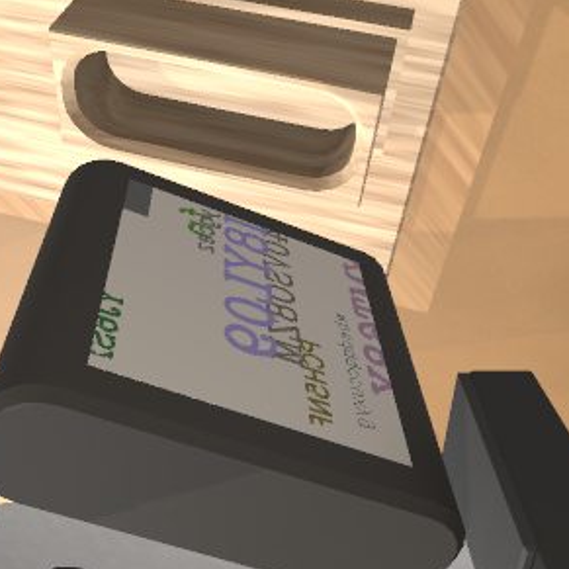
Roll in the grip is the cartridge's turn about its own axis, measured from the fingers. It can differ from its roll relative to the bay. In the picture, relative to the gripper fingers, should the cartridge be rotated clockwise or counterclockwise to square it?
It should be rotated counterclockwise.
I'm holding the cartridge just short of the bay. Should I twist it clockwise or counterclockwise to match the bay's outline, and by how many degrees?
Counterclockwise, 19 degrees.
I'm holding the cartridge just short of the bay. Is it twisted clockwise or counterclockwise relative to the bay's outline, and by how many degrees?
Clockwise, 19 degrees.
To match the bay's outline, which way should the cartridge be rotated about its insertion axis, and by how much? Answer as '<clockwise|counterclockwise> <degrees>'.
counterclockwise 19
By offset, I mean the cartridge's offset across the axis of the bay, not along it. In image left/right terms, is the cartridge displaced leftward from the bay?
No
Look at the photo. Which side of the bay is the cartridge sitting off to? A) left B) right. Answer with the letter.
B
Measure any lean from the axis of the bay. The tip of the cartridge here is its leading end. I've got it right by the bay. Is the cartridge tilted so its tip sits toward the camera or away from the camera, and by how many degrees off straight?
Tip away from the camera, 17°
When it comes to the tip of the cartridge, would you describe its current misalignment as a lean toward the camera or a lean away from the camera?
Away
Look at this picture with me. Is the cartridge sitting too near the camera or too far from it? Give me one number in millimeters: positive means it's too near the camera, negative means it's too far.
+6.3 mm
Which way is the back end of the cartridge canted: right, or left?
It's canted right.
